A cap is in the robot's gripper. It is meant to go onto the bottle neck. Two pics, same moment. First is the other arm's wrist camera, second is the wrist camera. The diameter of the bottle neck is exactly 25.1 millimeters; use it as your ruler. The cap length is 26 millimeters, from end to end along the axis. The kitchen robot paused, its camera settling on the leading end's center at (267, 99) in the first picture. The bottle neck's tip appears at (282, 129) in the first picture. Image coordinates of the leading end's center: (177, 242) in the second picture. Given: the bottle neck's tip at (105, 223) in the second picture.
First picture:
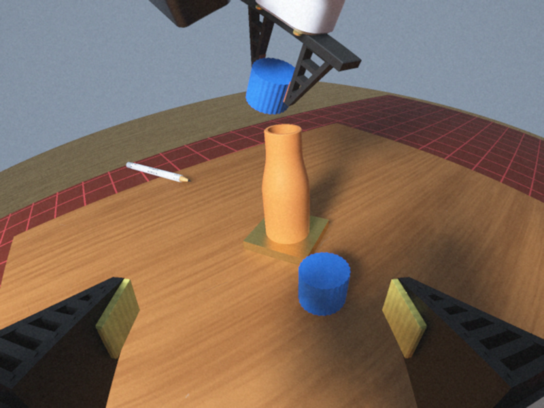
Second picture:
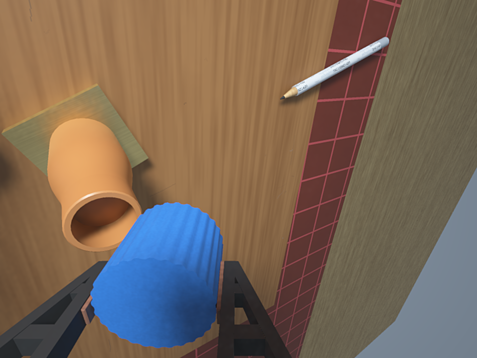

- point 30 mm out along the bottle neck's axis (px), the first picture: (280, 84)
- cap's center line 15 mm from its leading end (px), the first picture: (272, 83)
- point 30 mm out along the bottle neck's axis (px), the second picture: (121, 284)
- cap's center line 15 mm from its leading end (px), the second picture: (166, 275)
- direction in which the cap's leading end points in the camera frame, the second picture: [0.00, -0.40, 0.92]
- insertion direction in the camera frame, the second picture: [-0.53, -0.41, 0.74]
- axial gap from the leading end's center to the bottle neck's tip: 17.5 mm
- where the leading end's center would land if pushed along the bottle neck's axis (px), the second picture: (162, 216)
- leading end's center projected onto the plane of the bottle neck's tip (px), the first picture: (269, 122)
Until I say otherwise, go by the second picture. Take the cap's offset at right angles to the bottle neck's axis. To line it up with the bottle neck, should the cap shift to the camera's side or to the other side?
the camera's side
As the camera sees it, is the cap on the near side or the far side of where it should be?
the far side
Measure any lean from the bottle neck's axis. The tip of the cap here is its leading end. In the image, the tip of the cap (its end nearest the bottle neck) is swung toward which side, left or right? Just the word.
right
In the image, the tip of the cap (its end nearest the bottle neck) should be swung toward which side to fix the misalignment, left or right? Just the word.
left
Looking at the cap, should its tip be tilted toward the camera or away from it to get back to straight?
toward
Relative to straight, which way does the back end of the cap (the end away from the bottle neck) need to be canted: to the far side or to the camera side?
Far side
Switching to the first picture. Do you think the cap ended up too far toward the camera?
No
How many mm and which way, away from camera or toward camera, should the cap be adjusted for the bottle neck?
17.8 mm toward the camera.
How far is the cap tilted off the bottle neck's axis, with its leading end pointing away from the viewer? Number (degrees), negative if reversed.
29
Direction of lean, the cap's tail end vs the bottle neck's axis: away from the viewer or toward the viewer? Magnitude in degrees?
29° toward
